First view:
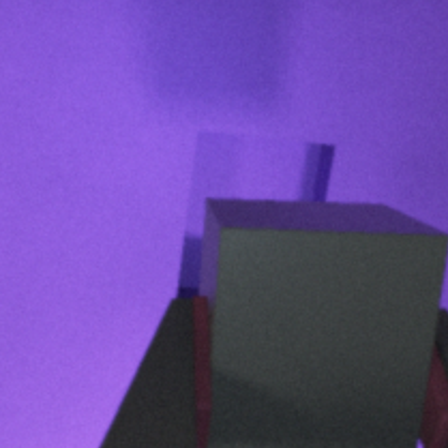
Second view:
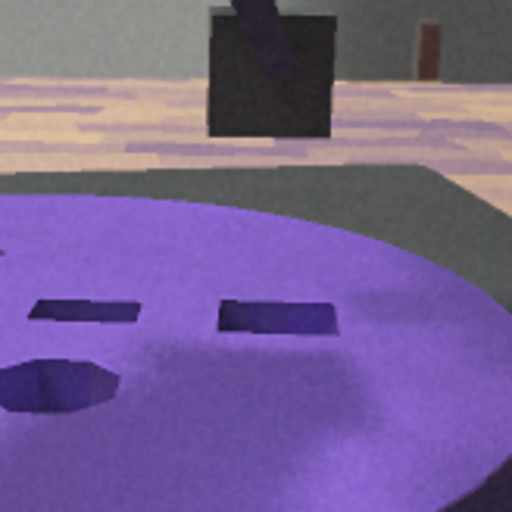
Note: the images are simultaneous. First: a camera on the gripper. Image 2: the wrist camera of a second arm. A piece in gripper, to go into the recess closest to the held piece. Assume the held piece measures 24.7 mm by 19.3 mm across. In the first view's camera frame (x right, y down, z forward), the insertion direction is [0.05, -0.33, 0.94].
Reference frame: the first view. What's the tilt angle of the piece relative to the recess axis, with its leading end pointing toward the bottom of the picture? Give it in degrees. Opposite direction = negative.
0

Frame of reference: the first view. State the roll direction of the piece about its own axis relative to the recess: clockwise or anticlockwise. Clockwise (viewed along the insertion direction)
anticlockwise

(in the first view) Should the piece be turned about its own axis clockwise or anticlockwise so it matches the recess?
clockwise

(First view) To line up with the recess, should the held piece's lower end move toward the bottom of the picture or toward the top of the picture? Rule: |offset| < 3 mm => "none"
up
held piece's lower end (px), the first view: (283, 310)
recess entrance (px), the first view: (253, 225)
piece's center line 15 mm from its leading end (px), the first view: (303, 344)
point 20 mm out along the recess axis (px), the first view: (268, 244)
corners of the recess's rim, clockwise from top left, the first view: (197, 130), (335, 145), (305, 314), (175, 300)
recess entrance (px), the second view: (277, 317)
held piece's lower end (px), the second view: (265, 129)
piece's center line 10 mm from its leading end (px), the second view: (267, 81)
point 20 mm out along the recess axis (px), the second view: (281, 230)
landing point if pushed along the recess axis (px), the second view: (258, 316)
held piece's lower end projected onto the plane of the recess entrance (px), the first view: (247, 251)

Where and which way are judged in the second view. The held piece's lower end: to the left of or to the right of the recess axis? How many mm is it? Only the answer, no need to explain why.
4 mm left

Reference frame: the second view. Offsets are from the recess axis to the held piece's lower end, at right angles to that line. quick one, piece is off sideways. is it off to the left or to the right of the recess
to the left

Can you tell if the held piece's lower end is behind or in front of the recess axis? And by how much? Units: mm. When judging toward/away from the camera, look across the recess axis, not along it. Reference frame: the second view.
0 mm
